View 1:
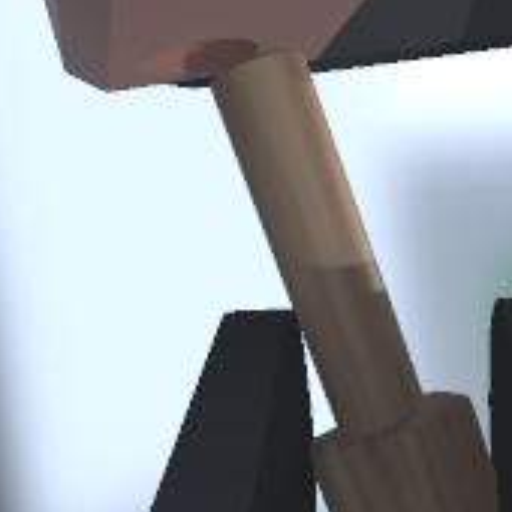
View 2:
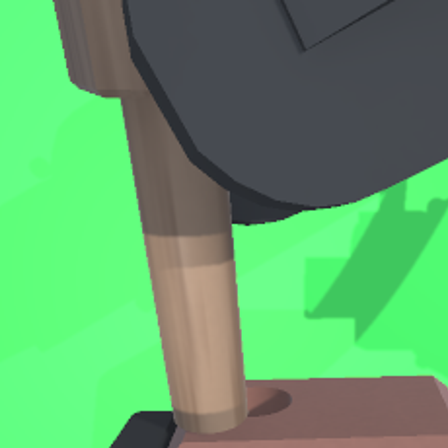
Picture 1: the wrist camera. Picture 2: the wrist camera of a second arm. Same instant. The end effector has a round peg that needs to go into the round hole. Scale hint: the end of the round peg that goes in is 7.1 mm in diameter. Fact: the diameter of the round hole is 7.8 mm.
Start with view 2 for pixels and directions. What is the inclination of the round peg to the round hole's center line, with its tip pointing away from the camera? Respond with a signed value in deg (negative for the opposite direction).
6
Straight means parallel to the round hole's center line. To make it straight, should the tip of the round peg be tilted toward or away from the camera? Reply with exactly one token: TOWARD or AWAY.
TOWARD
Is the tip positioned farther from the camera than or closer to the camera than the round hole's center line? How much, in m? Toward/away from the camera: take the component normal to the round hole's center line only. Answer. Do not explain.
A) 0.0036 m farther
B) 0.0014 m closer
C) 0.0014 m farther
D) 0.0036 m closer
D
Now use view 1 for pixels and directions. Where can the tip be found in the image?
[256, 70]
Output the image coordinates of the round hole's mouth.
[201, 57]
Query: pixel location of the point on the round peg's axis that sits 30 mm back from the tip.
[398, 460]
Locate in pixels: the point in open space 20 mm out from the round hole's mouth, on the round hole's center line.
[278, 353]
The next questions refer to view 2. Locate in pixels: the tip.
[211, 414]
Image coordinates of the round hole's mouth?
[254, 401]
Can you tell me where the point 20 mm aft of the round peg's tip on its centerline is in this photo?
[182, 188]
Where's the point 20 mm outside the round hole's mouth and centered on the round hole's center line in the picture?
[234, 185]
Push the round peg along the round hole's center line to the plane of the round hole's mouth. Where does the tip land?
[211, 419]
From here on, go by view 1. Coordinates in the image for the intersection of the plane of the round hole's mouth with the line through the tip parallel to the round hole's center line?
[254, 63]
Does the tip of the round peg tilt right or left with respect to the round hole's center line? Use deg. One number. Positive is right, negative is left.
-6
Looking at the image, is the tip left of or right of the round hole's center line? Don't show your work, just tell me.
right
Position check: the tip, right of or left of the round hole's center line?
right
